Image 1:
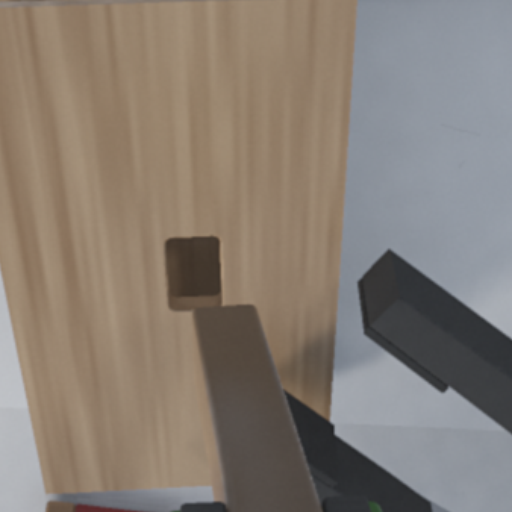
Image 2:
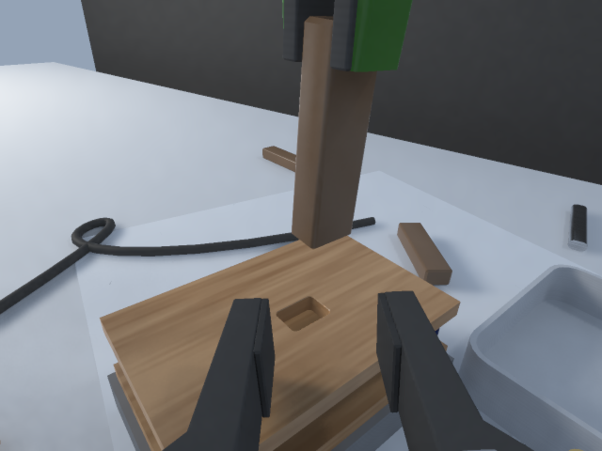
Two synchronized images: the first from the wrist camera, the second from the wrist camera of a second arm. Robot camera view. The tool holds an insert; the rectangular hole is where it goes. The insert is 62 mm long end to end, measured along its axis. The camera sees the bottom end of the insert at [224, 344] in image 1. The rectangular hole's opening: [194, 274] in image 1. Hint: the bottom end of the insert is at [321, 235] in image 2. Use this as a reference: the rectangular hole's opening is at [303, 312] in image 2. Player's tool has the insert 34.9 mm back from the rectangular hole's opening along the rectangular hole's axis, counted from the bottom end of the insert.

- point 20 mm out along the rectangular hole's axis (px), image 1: [196, 317]
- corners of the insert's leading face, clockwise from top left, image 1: [197, 310], [250, 306], [249, 376], [200, 380]
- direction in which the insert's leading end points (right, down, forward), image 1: [-0.12, -0.59, 0.80]
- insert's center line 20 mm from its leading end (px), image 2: [327, 179]
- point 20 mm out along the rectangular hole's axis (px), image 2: [304, 268]
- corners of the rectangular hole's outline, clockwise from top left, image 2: [274, 313], [310, 295], [331, 311], [294, 332]
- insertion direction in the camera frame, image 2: [-0.03, 0.87, 0.49]
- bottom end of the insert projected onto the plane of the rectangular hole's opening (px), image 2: [316, 317]
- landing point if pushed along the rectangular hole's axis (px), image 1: [216, 264]
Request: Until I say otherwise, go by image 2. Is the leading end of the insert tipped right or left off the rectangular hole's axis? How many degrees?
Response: left, 2 deg
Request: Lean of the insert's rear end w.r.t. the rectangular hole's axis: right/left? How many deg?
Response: right, 2 deg
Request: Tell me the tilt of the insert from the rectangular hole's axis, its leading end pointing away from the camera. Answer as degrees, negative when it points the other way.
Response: 3
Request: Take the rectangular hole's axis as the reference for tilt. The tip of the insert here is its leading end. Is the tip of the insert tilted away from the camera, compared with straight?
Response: Yes
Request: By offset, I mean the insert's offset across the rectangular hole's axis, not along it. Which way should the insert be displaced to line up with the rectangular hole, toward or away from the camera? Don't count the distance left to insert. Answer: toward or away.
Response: away
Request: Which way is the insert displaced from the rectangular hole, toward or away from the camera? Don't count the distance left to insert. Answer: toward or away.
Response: toward
